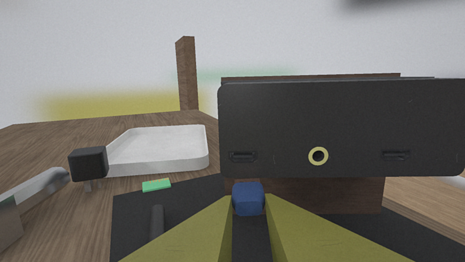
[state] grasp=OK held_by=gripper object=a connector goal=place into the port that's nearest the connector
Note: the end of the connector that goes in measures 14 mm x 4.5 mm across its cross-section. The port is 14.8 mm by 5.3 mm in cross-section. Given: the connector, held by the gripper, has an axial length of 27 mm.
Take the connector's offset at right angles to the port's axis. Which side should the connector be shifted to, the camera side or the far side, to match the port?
The camera side, 13.8 mm.
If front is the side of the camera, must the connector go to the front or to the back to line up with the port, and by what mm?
To the front, 13.8 mm.
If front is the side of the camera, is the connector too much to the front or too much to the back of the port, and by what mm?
Too much to the back, 13.8 mm.
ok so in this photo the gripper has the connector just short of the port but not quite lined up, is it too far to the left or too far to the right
too far to the right
